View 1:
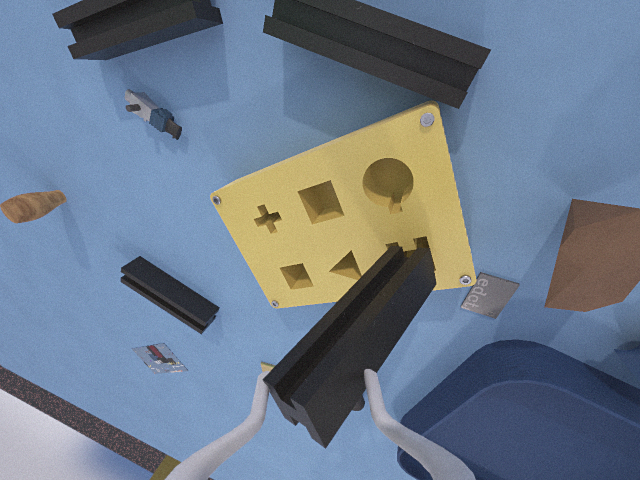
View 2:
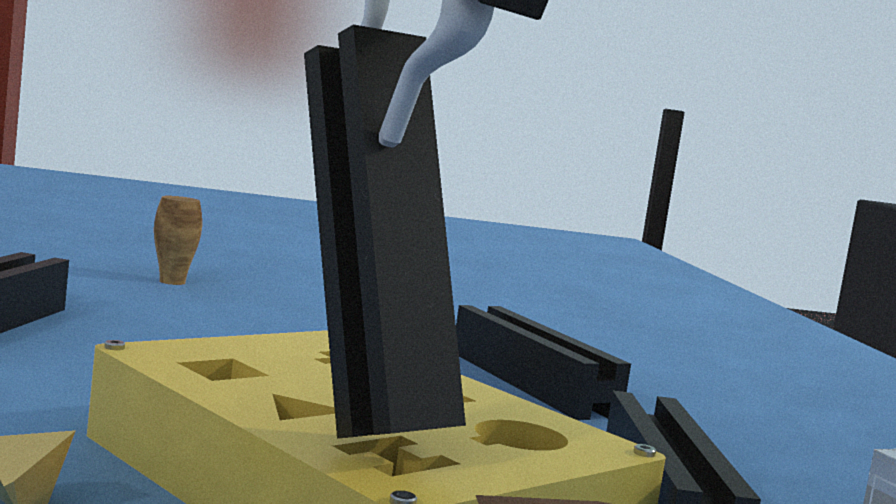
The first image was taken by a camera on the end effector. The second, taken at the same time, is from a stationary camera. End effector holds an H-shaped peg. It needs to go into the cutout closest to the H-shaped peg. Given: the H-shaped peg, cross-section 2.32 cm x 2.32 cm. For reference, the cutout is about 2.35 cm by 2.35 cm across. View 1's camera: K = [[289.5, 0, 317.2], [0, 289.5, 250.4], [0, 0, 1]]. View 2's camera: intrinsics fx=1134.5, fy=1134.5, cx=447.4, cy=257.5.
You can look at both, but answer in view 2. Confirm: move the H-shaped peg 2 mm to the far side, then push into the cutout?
Not yet. Swing the H-shaped peg's rear end 13° right and 17° to the near side, pivoting on its leading end. Turn it 5° counterclockwise, as seen from its rear end. Then make that move, and slide it straight in.

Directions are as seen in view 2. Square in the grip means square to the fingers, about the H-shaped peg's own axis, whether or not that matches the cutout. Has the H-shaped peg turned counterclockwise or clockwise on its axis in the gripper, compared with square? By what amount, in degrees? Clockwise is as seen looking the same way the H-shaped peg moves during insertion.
Counterclockwise, 23°

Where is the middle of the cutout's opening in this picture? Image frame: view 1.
[410, 257]

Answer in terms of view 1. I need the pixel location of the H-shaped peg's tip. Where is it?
[413, 264]

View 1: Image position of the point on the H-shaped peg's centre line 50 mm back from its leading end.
[367, 321]

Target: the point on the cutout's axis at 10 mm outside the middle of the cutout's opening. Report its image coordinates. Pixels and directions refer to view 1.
[409, 266]

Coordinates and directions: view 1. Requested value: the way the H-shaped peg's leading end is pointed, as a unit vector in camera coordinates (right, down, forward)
[0.63, -0.51, 0.59]

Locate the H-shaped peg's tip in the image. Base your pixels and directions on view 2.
[401, 432]

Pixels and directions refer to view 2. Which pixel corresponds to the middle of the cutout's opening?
[396, 454]

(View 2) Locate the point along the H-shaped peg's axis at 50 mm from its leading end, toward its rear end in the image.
[382, 236]

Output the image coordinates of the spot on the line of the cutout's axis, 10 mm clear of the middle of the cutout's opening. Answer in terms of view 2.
[401, 417]

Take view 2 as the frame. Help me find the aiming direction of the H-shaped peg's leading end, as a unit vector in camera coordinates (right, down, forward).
[0.10, 0.98, -0.14]

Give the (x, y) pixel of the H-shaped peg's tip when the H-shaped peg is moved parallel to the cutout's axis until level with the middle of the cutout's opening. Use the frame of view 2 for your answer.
[397, 457]

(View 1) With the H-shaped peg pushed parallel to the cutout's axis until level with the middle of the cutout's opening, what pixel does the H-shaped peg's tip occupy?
[414, 258]
